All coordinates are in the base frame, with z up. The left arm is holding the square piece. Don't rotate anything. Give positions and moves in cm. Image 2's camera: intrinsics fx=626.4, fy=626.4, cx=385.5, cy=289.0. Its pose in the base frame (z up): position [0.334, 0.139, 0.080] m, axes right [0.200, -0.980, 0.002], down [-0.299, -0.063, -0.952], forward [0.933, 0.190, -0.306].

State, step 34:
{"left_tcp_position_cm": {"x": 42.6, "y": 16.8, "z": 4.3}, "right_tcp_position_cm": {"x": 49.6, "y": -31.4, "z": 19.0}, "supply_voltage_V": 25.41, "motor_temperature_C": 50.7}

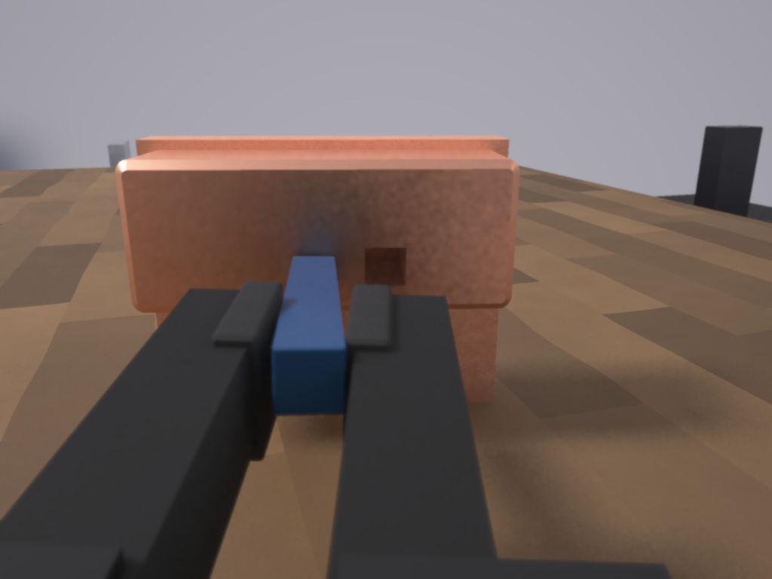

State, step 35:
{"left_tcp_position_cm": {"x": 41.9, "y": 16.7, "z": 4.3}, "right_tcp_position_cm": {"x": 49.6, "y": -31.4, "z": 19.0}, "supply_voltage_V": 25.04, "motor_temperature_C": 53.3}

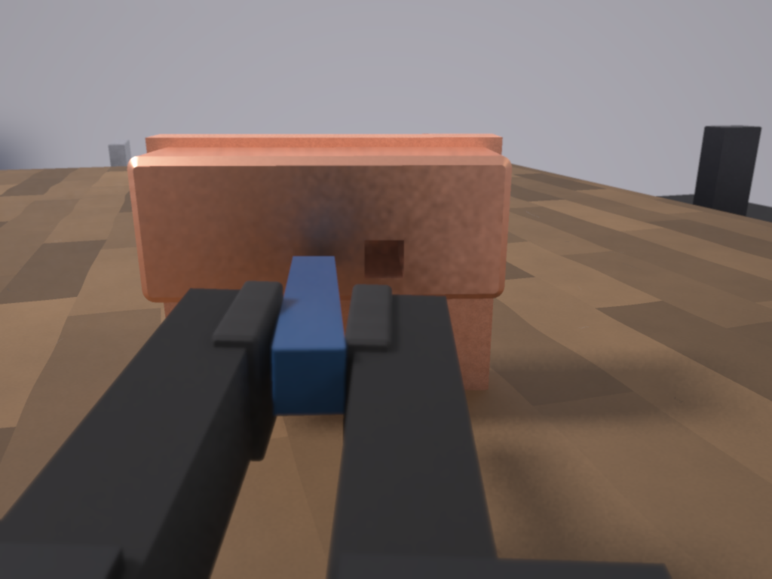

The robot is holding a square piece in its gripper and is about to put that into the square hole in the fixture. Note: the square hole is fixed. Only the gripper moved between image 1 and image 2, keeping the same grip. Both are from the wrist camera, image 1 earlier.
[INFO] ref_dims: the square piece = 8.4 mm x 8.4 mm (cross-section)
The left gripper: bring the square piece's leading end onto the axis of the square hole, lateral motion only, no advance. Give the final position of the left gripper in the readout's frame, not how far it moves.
{"x": 42.3, "y": 15.3, "z": 4.4}
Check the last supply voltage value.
25.04 V
